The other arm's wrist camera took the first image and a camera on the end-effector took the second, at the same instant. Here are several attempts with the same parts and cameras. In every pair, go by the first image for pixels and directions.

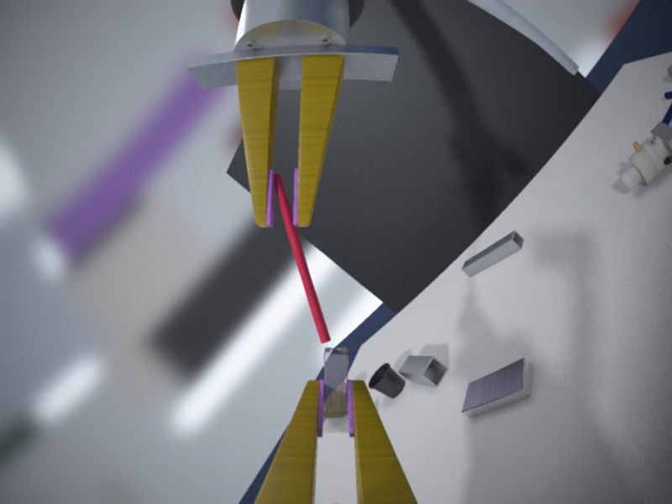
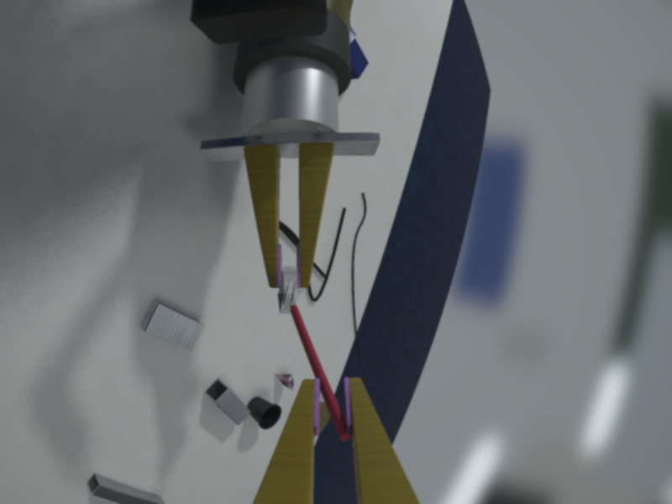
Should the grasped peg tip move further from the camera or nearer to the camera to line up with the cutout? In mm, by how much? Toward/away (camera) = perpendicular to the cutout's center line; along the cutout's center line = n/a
nearer, 1.5 mm
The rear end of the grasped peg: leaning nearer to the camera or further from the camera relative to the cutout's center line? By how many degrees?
further, 9°
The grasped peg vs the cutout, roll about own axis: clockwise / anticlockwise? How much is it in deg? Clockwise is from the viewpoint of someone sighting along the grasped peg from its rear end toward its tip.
0°
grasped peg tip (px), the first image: [326, 342]
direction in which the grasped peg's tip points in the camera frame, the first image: [0.31, 0.93, -0.21]
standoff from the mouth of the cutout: 3.3 mm

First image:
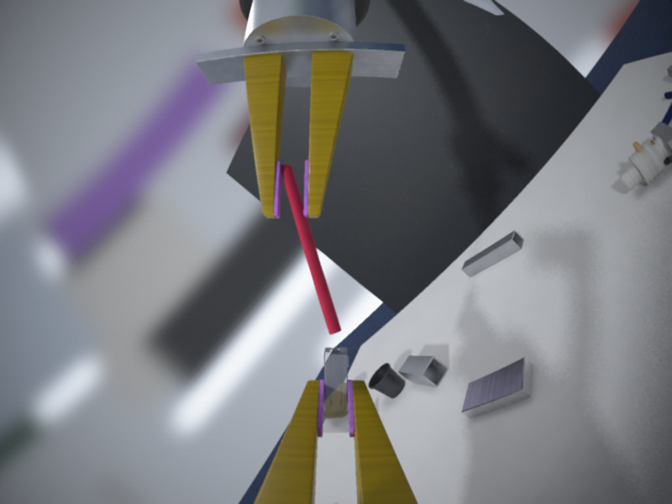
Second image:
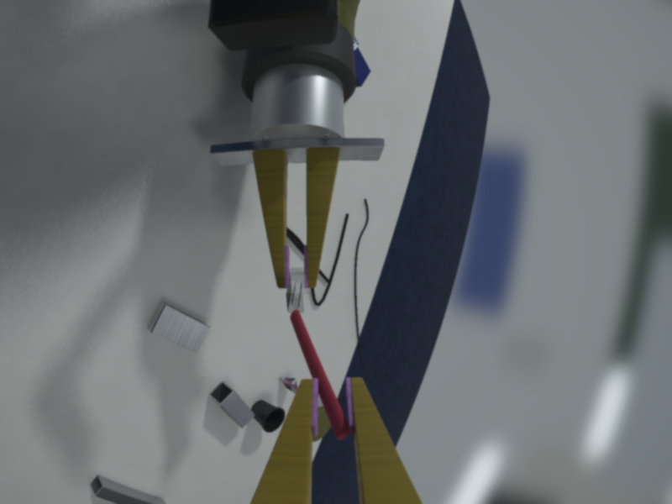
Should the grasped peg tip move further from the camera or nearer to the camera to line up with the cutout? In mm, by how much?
nearer, 2.9 mm
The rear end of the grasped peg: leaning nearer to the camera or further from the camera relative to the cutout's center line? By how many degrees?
further, 6°
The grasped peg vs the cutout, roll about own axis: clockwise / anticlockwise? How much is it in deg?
clockwise, 30°
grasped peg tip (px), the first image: [335, 332]
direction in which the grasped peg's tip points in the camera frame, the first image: [0.30, 0.94, -0.17]
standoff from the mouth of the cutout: 6.7 mm
